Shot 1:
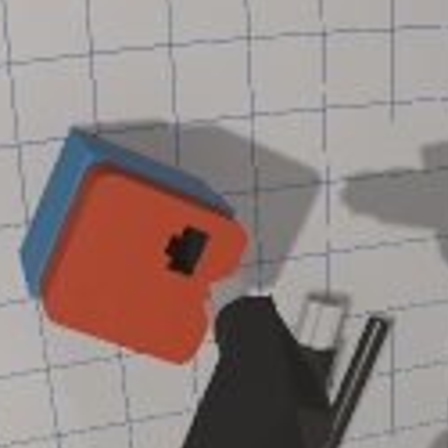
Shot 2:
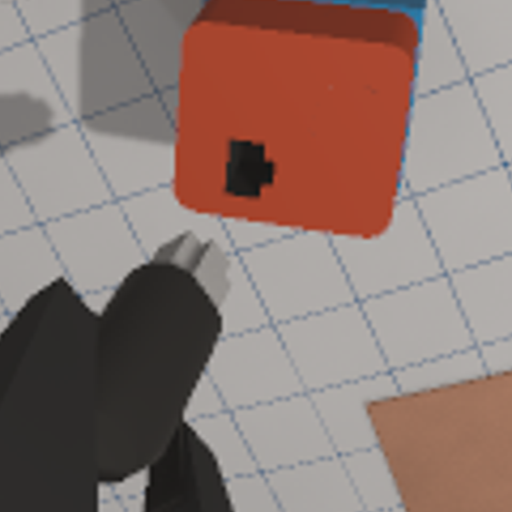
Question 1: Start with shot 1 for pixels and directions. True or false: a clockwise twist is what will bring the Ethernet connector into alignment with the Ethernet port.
True
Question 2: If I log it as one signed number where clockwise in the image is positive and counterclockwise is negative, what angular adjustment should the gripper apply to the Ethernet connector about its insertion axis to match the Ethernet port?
42°
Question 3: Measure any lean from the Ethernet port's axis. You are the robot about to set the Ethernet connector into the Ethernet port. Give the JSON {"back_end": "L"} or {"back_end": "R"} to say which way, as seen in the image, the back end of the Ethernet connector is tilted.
{"back_end": "L"}
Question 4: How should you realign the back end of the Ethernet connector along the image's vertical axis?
Tilt it up
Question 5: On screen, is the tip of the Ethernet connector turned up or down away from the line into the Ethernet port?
up
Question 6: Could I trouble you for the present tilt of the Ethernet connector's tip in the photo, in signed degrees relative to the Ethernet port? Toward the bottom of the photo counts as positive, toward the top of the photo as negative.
-5°
